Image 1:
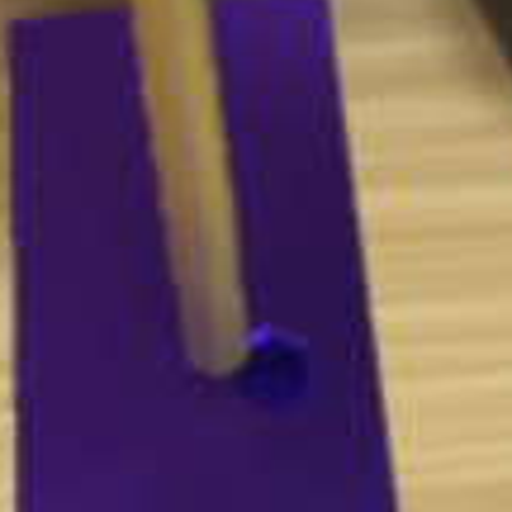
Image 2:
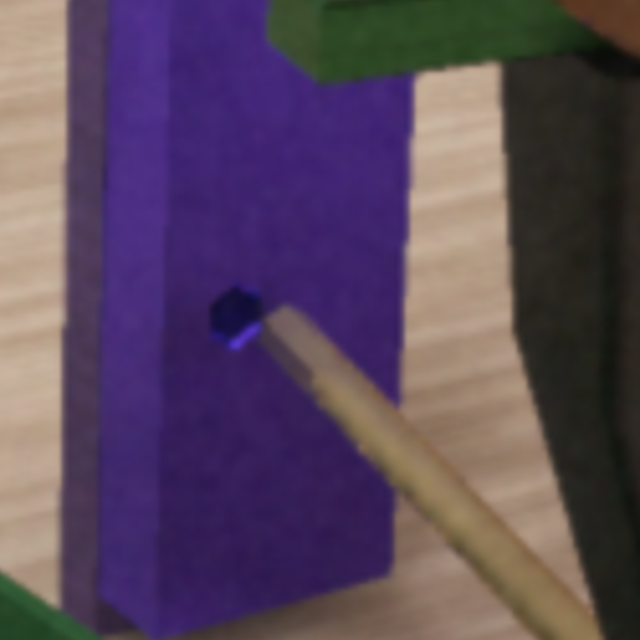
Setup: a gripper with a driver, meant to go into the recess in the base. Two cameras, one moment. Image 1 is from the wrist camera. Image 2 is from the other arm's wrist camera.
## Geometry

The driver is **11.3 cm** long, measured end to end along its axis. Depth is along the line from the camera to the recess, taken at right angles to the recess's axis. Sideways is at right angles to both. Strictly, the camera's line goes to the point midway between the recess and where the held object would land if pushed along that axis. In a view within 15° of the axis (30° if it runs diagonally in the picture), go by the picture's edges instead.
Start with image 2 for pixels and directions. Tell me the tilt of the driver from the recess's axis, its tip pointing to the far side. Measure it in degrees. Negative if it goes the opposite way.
-10
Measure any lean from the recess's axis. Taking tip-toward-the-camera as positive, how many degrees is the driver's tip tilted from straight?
10 degrees
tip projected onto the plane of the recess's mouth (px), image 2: (270, 319)
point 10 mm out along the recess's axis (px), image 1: (266, 314)
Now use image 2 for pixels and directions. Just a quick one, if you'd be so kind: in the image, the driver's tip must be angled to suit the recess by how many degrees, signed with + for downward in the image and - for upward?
+11°
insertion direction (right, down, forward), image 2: [-0.51, -0.25, 0.83]
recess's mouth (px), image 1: (272, 369)
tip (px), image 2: (278, 324)
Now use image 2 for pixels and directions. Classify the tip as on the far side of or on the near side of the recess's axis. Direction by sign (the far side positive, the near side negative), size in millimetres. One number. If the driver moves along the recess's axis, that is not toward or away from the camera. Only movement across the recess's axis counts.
4.1
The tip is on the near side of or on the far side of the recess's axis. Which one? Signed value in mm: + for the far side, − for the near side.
4.1
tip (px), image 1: (218, 350)
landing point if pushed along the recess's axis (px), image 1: (219, 359)
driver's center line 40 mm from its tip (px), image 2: (510, 570)
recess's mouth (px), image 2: (235, 315)
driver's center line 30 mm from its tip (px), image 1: (179, 79)
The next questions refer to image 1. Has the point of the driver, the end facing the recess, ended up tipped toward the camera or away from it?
Toward the camera
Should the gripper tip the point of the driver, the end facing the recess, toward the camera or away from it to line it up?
Away from it
